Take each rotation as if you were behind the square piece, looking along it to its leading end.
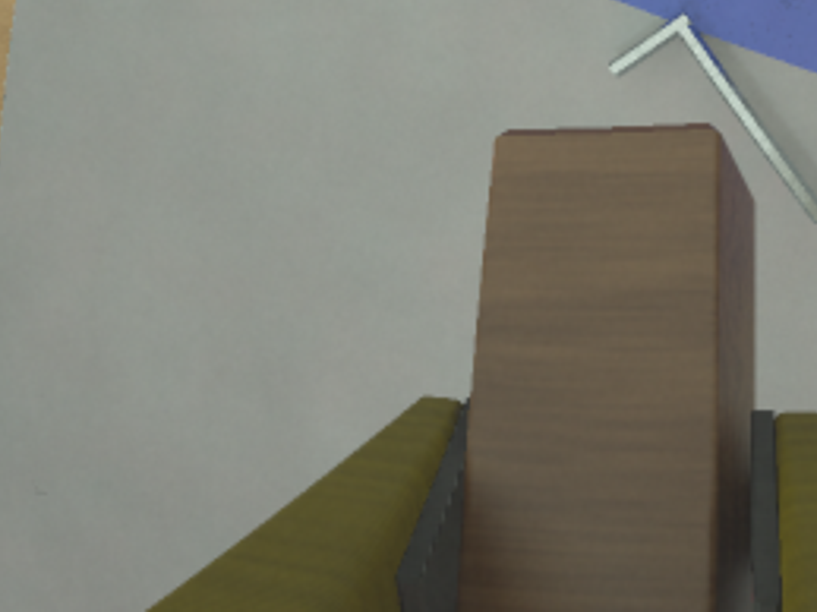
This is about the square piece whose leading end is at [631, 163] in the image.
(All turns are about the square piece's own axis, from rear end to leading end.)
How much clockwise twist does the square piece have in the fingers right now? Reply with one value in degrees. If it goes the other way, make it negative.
-10
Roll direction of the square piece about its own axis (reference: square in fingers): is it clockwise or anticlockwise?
Anticlockwise
